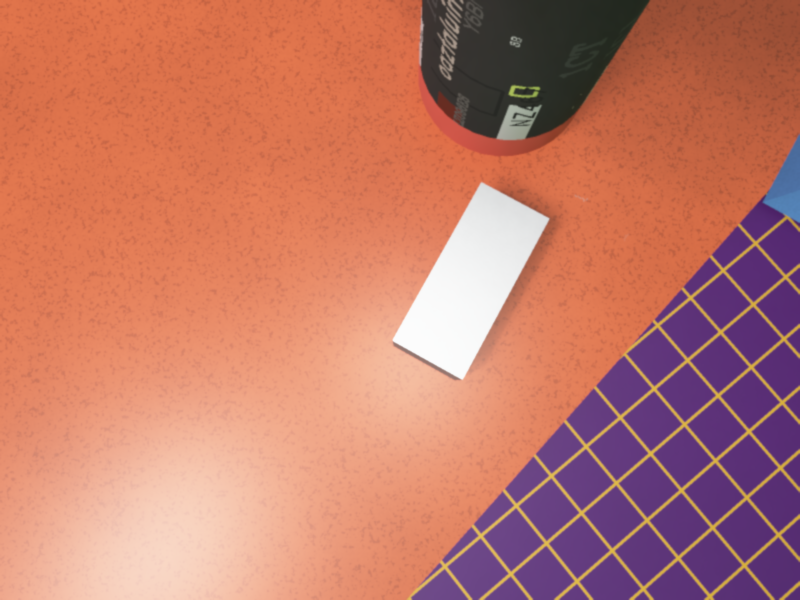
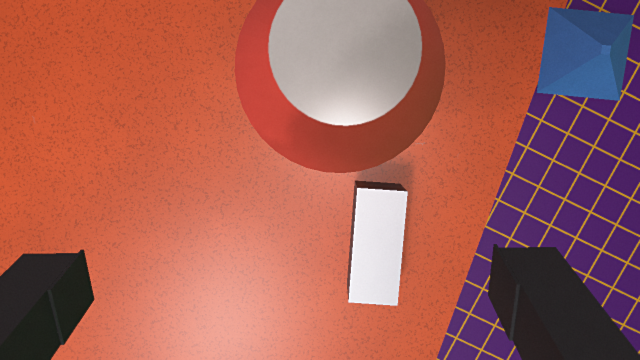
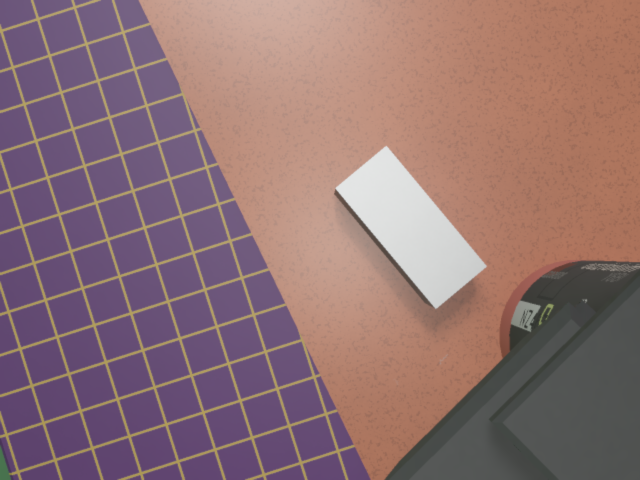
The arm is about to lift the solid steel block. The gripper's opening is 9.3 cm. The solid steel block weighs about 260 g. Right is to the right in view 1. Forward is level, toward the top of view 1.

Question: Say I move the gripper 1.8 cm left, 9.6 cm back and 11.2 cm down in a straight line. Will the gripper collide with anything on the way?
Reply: No
